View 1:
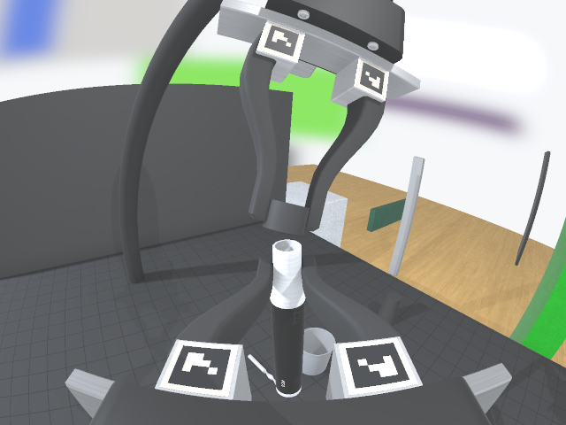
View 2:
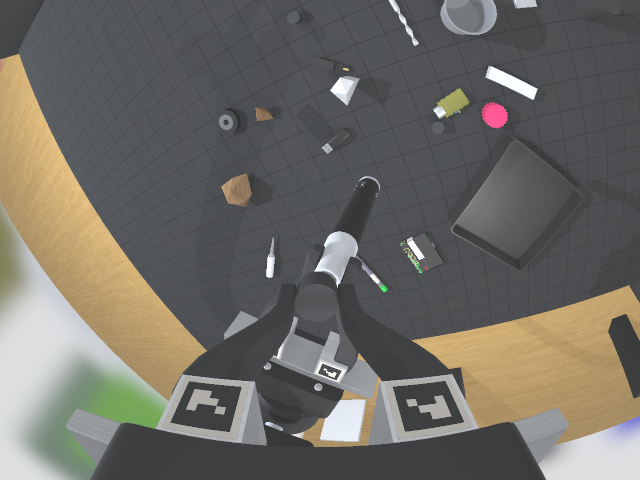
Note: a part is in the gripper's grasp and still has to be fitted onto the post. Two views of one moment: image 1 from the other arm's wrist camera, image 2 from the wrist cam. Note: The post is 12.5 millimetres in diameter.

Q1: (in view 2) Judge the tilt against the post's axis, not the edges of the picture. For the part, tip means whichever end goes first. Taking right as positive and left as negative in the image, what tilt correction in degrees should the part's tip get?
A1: 12°
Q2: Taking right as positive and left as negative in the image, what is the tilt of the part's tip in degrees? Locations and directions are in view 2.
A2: -12°
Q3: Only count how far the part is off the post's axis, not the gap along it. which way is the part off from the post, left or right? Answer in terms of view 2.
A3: left
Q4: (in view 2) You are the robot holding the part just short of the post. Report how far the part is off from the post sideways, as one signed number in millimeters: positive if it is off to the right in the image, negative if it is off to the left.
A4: -1.7 mm
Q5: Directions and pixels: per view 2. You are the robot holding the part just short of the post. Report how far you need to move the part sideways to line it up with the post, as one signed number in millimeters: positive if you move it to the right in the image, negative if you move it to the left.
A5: +1.7 mm
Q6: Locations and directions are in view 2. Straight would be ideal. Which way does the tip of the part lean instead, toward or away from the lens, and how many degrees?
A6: Away from the lens, 20°
